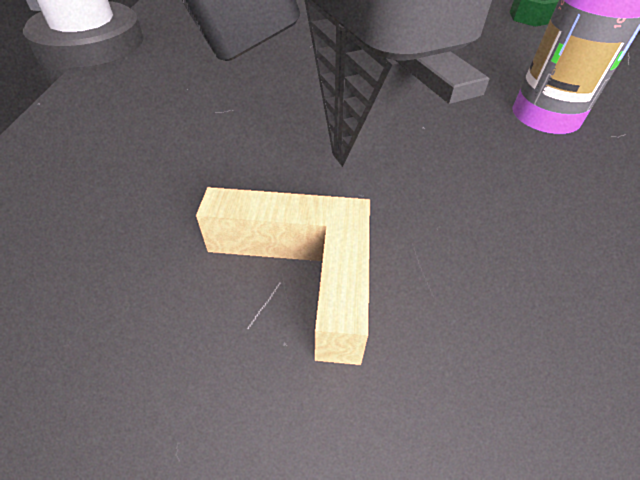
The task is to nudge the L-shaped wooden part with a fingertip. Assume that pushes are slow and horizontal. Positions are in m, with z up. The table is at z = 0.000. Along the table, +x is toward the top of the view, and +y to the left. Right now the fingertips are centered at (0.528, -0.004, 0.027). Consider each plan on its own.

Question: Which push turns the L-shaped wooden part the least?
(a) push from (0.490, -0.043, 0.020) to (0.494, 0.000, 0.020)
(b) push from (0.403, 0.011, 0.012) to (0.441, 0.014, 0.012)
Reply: (b)
